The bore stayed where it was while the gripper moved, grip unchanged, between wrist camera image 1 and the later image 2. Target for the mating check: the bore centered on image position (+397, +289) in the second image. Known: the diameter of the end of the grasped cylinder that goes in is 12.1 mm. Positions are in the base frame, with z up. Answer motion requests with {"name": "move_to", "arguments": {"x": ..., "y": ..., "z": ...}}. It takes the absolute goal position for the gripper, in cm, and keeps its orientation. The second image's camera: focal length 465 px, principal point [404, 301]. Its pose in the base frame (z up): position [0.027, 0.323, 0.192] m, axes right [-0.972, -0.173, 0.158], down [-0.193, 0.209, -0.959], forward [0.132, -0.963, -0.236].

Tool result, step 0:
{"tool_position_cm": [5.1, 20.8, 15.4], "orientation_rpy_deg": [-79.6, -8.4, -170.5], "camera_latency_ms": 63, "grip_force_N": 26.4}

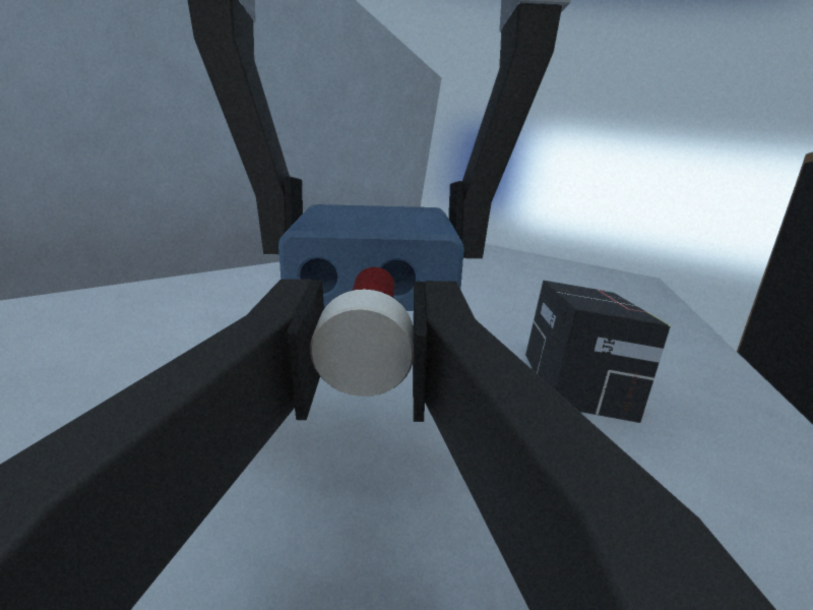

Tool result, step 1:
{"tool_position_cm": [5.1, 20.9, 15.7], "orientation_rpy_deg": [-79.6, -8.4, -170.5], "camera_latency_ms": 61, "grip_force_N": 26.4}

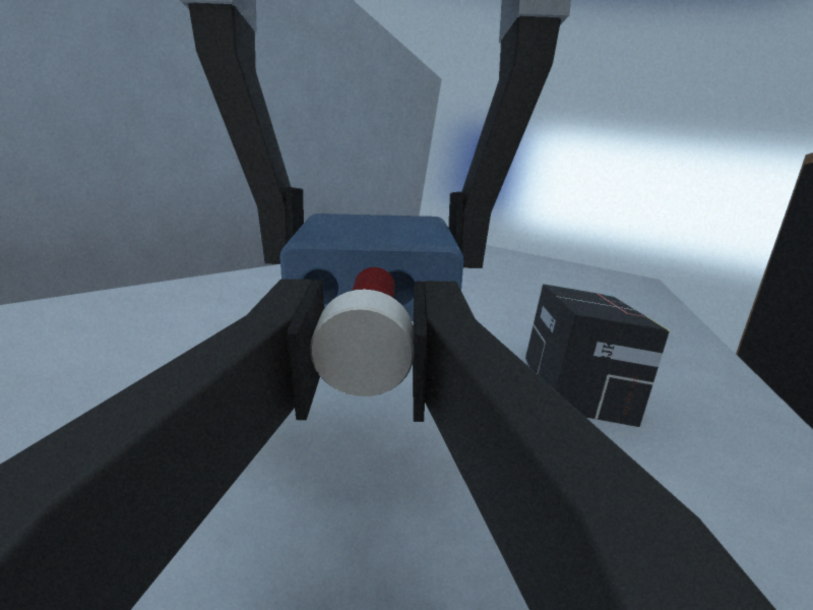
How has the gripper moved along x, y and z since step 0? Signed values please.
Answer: [0.0, 0.1, 0.3]
